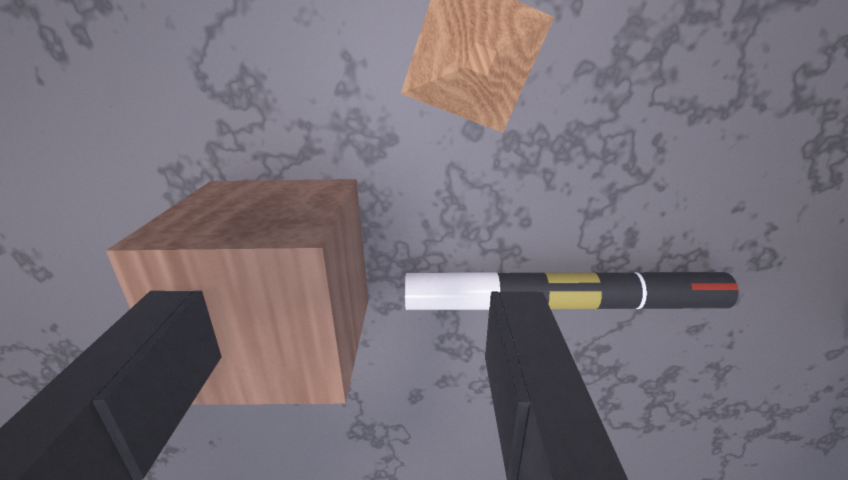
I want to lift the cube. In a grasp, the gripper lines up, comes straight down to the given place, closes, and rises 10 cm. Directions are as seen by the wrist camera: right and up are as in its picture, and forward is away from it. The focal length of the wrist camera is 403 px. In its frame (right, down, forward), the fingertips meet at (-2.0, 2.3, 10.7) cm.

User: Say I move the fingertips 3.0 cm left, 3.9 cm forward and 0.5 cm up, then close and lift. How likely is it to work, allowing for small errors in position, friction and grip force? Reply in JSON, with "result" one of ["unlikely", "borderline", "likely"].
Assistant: {"result": "borderline"}

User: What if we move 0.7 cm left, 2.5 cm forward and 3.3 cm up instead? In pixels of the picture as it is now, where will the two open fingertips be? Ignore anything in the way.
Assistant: (232, 206) and (455, 206)
